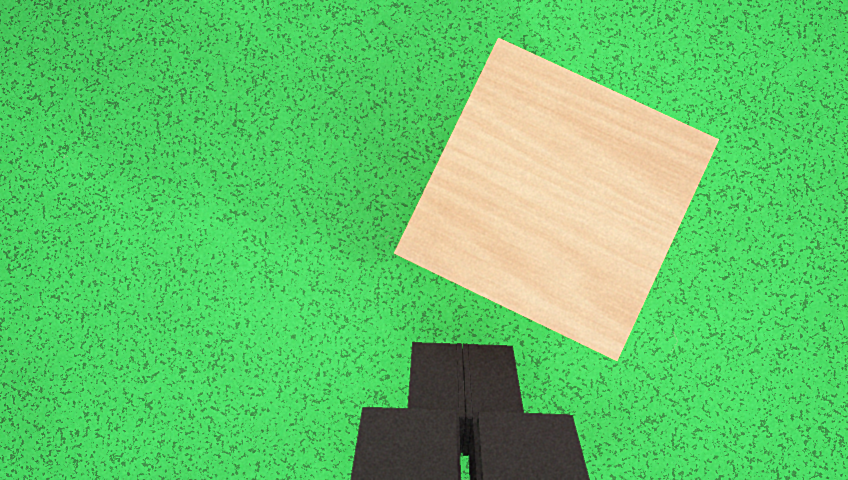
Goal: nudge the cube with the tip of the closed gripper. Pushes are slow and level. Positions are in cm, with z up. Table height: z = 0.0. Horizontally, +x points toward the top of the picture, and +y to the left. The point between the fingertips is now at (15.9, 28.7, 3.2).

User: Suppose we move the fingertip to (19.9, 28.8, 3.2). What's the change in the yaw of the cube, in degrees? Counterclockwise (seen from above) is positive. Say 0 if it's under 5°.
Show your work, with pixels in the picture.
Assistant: The push goes from (460, 362) to (458, 230).
In the picture, it goes mostly up.
The center of mass is at (531, 210).
The push's line passes left of the center of mass.
Pushing up, left of the center of mass, turns it clockwise.
Answer: -15

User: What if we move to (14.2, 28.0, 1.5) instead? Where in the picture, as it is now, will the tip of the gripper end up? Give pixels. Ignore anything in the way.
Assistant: (480, 400)

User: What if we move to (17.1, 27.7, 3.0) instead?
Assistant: (493, 322)

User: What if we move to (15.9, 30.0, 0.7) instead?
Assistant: (422, 347)

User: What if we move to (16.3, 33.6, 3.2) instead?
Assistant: (303, 346)

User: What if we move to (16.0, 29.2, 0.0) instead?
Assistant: (441, 341)

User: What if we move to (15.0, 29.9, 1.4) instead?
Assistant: (422, 377)
